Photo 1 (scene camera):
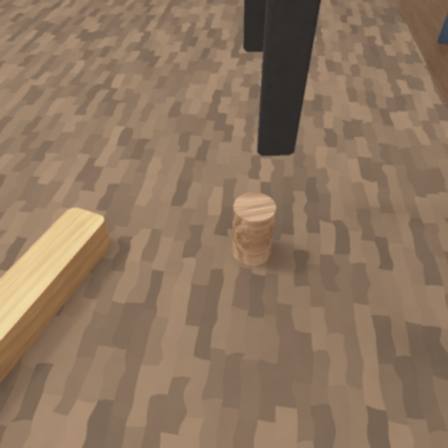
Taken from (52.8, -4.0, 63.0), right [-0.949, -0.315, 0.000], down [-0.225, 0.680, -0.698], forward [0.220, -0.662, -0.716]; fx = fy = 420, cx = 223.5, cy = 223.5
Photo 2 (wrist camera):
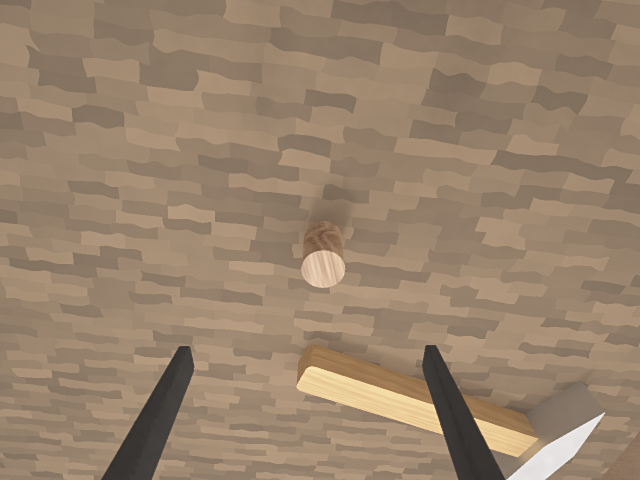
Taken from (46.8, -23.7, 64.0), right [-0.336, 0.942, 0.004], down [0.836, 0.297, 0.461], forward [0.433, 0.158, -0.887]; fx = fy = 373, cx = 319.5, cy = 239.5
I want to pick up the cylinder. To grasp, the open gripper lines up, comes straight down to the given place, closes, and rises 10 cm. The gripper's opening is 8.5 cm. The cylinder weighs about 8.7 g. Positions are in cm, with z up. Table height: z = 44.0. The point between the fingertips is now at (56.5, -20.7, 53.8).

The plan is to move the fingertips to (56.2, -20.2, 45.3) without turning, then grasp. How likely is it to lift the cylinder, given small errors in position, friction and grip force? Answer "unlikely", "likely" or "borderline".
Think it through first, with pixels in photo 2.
Open fingertips: (246, 244) and (395, 243)
Their height above the table: 1.3 cm
Way in: clear.
The fingers overlap it by 2.3 cm from their tips.
Width at the pads: 2.2 cm
Once gripped, the pads press on it head-on.
Weight: about 8.7 g
Center of mass: (322, 252), 0.3 cm horizontally from the middle of where it's gripped
The pads can hold that.
Answer: likely
